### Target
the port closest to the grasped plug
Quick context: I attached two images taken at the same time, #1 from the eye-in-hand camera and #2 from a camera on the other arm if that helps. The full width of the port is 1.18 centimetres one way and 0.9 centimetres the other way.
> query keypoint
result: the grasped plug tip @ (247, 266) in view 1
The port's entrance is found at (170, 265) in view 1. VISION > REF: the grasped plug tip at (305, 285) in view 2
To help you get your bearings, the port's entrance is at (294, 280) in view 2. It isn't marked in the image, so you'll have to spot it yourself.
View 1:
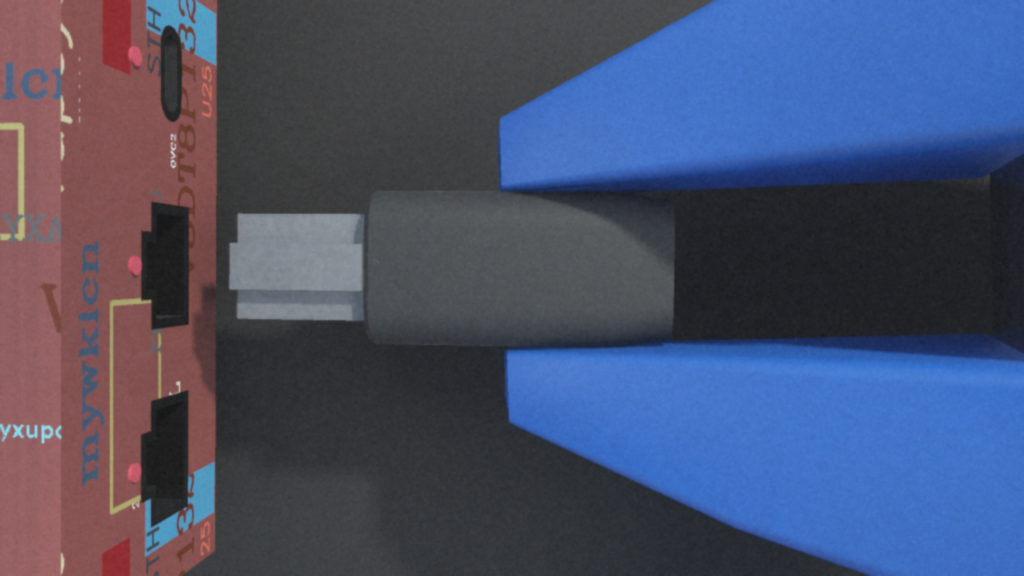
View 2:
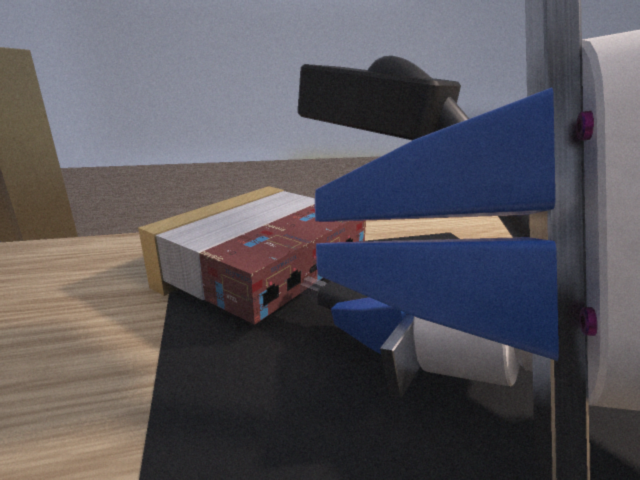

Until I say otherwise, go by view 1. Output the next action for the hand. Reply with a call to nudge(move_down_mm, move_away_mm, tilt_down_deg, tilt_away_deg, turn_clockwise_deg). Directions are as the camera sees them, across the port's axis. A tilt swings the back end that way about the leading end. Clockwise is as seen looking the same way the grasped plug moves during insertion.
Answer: nudge(0.1, 0.0, 0, 0, 0)
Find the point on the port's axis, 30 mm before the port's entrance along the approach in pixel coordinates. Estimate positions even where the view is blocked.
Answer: (427, 268)
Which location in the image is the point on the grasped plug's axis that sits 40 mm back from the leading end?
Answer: (598, 269)
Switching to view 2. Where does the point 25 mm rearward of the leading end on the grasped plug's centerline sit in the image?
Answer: (338, 297)
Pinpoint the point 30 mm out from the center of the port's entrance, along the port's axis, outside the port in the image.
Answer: (332, 295)
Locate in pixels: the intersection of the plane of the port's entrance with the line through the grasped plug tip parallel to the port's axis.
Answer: (294, 280)
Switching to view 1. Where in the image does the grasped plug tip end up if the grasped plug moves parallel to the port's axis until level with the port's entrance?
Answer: (170, 265)
